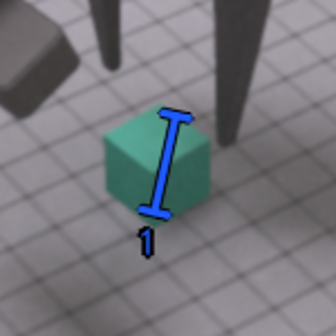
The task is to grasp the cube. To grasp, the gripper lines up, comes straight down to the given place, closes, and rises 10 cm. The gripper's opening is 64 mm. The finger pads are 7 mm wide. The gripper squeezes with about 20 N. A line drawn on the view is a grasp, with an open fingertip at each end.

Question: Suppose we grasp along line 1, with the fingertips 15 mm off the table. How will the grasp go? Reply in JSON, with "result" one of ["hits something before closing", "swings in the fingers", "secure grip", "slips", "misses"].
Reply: {"result": "secure grip"}
